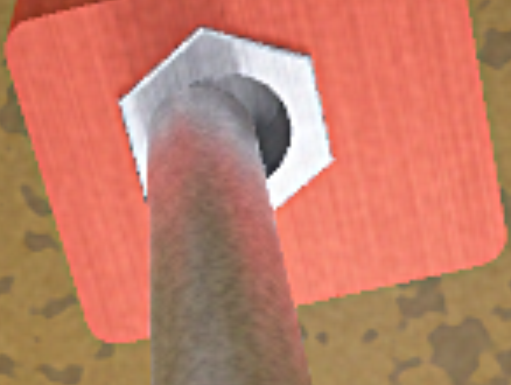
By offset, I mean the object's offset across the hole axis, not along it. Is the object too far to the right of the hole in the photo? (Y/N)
N
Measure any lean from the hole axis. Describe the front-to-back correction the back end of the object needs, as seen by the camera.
Leaning away from the camera
